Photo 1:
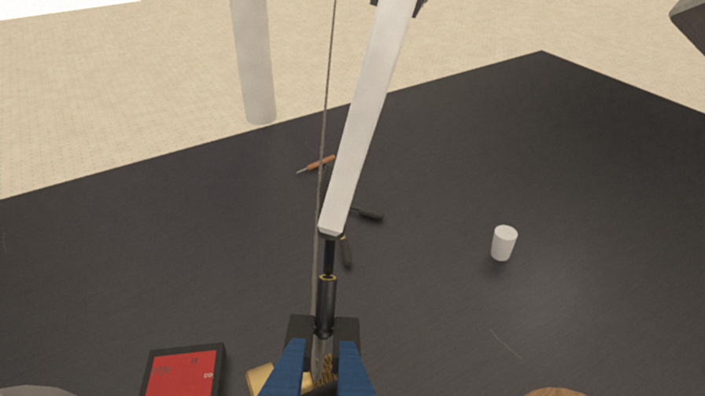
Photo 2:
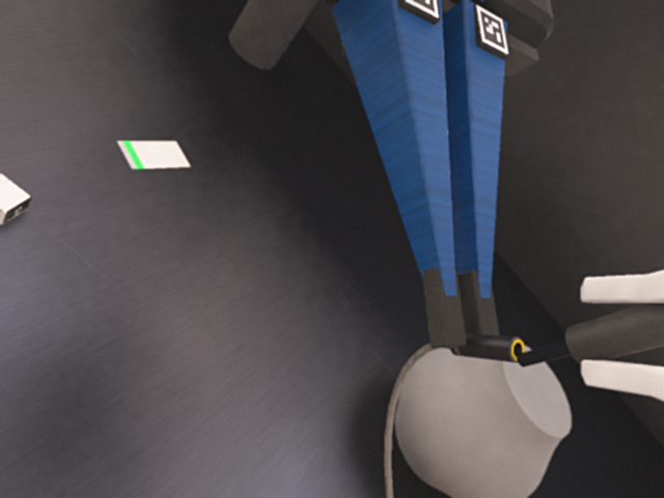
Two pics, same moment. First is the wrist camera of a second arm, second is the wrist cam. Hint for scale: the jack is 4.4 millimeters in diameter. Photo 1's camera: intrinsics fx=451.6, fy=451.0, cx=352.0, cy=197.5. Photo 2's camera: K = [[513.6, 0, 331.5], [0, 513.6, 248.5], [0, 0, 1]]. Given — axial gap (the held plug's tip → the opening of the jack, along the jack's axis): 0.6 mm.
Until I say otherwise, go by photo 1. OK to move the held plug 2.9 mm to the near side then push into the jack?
Not yet. Swing the held plug's back end 18 degrees to the far side, pivoting on its tip. Then make that move, and guide it straight in.
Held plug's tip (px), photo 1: [327, 273]
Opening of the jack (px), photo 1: [327, 277]
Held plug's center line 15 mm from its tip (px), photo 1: [330, 240]
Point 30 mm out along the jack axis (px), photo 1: [333, 198]
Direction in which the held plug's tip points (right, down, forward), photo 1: [-0.08, 0.89, 0.44]
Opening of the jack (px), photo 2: [517, 350]
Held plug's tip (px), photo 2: [519, 360]
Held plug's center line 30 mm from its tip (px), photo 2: [623, 333]
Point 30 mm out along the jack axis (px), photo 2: [627, 360]
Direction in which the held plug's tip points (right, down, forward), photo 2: [-0.57, 0.38, 0.73]
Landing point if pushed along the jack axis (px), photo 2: [518, 360]
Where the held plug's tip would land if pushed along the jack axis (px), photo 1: [327, 274]
